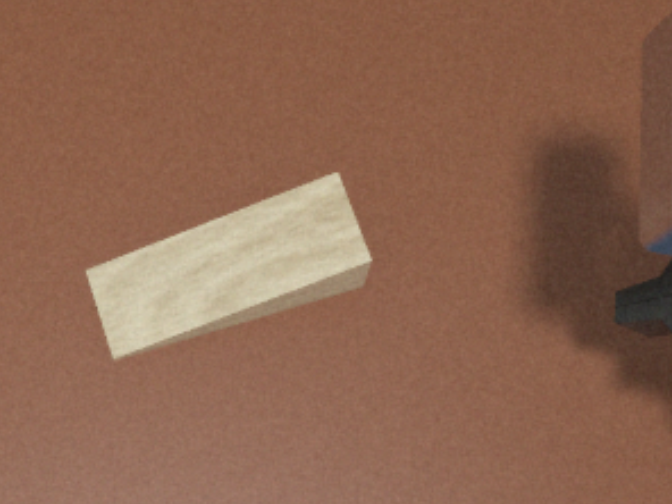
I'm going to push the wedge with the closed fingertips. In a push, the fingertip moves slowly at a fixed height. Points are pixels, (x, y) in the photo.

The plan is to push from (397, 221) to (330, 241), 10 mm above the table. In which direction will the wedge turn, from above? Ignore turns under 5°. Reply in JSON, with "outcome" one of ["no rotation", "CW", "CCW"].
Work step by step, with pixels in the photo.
In the photo, it goes mostly left.
The center of mass is at (259, 260).
The push's line passes through the center of mass.
Pushing left, through the center of mass, slides it with almost no turn.
Answer: {"outcome": "no rotation"}
